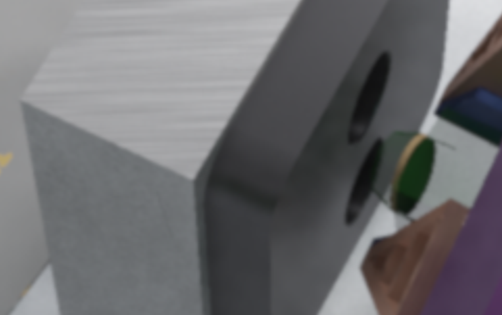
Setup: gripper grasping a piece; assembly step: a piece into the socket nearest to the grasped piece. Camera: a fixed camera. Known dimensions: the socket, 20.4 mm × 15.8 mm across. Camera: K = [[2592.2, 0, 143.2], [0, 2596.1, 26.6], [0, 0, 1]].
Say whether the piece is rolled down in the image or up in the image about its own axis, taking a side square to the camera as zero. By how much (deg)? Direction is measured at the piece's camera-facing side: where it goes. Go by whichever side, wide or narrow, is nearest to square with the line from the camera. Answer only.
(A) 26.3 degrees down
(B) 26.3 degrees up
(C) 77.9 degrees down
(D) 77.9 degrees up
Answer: B
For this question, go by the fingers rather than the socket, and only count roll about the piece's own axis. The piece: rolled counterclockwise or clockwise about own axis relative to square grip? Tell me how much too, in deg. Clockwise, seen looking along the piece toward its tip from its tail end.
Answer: clockwise, 18.3 degrees
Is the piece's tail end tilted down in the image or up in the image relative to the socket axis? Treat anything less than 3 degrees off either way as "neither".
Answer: neither
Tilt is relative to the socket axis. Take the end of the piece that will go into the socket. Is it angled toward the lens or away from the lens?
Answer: Away from the lens
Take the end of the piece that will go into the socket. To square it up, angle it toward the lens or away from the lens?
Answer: Toward the lens
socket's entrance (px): [365, 181]
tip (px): [386, 162]
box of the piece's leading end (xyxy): [370, 131, 402, 193]
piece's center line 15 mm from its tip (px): [460, 198]
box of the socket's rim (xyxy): [345, 137, 384, 225]
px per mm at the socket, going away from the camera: 1.0
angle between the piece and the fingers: 63.8 degrees
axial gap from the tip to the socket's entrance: 2.8 mm
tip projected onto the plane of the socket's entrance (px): [372, 156]
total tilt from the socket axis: 8.0 degrees
